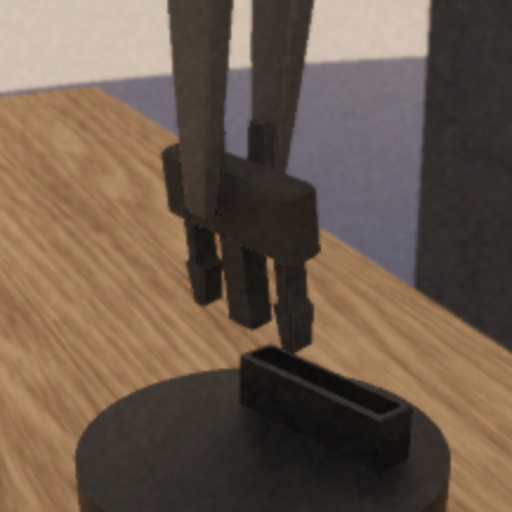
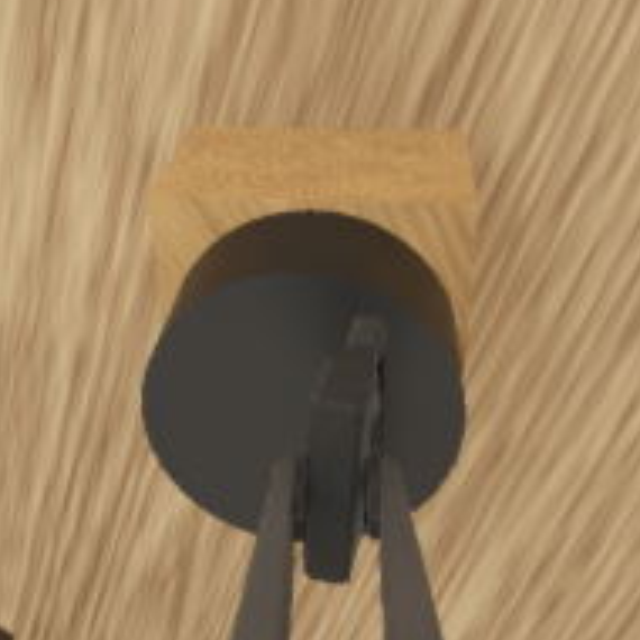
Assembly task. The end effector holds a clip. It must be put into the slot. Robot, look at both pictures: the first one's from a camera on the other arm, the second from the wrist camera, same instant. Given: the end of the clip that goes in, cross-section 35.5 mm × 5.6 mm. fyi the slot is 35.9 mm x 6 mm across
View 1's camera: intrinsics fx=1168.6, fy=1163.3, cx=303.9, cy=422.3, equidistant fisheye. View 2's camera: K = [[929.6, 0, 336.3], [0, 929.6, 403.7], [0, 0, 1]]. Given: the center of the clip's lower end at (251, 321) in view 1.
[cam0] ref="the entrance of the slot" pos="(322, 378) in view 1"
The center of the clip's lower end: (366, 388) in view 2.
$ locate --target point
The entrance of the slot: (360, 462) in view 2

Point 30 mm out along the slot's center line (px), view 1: (326, 231)
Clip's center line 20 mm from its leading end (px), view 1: (241, 233)
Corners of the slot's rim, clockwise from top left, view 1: (248, 354), (270, 345), (403, 405), (381, 415)
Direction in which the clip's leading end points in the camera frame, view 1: [0.07, 0.82, 0.57]
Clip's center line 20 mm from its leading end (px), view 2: (347, 449)
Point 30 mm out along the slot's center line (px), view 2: (355, 559)
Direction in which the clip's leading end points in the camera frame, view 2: [0.20, -0.55, 0.81]
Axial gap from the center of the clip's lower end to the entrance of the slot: 4.8 mm
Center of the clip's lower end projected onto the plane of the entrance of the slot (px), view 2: (367, 375)
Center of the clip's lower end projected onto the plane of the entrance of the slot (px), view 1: (251, 343)
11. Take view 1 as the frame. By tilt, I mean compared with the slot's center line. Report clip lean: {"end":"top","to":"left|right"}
{"end":"top","to":"left"}
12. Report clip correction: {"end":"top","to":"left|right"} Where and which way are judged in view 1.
{"end":"top","to":"right"}
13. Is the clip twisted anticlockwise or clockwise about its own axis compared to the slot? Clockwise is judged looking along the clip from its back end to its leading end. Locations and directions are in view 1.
Clockwise
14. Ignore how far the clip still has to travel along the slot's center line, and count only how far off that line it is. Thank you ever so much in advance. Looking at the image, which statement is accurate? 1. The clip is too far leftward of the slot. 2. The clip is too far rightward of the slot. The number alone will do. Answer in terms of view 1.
1
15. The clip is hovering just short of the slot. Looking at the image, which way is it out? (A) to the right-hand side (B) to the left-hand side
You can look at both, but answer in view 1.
B
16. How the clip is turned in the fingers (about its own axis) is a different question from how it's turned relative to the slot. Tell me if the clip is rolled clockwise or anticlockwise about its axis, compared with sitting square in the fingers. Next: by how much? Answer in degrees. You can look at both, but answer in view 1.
3° clockwise
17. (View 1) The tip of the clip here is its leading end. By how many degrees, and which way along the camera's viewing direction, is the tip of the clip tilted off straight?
7° away from the camera
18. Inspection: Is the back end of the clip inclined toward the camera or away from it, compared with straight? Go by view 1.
The back end is inclined 7° toward the camera.
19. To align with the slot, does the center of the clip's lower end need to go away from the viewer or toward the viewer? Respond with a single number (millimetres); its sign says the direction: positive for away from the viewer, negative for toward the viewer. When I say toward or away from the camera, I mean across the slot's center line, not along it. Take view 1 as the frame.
-16.2
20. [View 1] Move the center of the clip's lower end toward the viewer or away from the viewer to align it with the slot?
Toward
